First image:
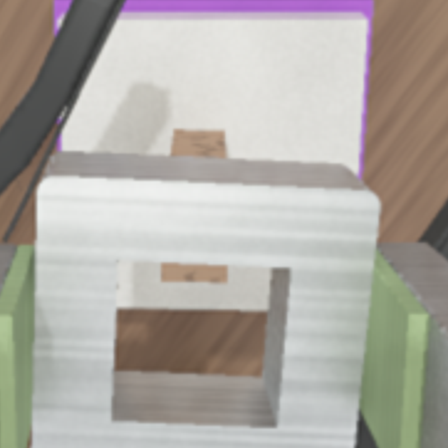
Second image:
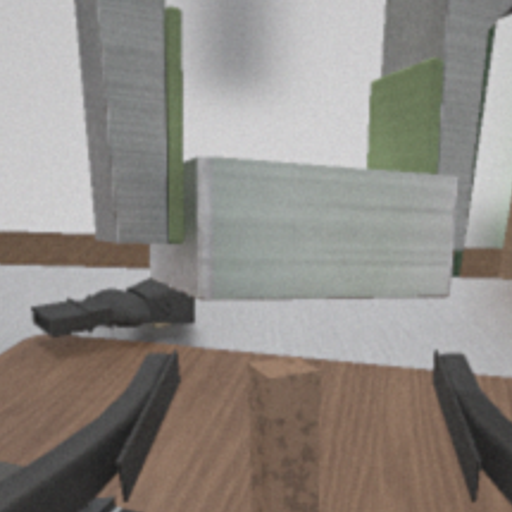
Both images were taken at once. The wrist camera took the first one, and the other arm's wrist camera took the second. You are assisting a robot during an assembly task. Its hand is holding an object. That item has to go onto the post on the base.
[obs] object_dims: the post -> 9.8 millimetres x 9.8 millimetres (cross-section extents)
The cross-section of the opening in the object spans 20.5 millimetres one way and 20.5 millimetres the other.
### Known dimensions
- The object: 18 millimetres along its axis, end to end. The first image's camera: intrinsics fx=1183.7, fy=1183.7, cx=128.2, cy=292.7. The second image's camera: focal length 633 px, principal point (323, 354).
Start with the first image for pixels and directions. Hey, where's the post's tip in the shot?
(194, 251)
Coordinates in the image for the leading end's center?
(192, 302)
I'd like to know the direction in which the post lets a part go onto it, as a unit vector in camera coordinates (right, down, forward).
[0.07, -0.36, 0.93]
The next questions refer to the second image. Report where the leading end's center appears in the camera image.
(288, 286)
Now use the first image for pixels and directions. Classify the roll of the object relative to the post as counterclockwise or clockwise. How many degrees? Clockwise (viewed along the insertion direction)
3 degrees clockwise
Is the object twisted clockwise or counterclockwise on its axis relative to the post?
clockwise
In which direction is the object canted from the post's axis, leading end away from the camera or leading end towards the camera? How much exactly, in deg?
4 degrees away
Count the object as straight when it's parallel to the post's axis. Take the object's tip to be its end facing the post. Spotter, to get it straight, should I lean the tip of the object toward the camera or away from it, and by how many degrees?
Toward the camera, 4°
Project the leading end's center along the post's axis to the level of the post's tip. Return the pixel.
(194, 265)
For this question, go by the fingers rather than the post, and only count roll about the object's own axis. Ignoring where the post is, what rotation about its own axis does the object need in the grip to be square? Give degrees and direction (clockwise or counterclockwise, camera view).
3° counterclockwise
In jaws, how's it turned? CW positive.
+3°
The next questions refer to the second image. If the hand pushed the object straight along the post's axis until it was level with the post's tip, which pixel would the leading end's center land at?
(288, 370)
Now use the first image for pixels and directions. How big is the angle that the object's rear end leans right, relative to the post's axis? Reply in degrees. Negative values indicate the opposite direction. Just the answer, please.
+3
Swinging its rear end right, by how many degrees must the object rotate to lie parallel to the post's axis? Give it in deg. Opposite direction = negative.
-3
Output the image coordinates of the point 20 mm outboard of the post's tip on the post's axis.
(192, 300)
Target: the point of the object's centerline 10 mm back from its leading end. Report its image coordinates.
(196, 325)
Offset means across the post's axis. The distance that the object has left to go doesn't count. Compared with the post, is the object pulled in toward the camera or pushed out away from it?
Pushed out
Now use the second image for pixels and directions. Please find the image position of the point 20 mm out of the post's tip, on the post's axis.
(282, 254)
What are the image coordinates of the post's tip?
(283, 366)
